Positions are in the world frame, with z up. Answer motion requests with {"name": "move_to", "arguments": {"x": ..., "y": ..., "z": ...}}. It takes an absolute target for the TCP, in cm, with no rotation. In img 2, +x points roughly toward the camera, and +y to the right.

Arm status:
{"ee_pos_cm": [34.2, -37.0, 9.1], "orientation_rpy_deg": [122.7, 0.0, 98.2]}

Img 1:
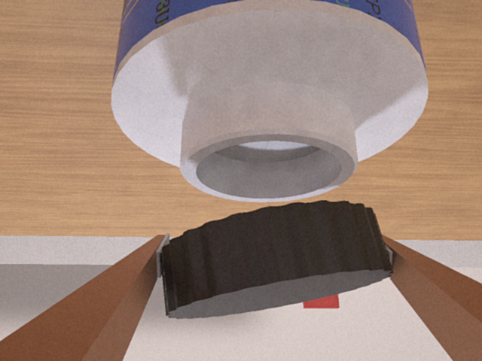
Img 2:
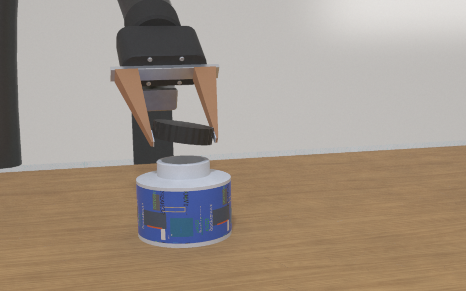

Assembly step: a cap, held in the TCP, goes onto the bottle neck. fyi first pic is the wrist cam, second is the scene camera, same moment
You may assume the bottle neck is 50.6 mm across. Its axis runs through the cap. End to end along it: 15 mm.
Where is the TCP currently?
[34.2, -37.0, 9.1]
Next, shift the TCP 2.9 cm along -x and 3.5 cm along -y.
{"name": "move_to", "arguments": {"x": 31.3, "y": -40.5, "z": 9.1}}
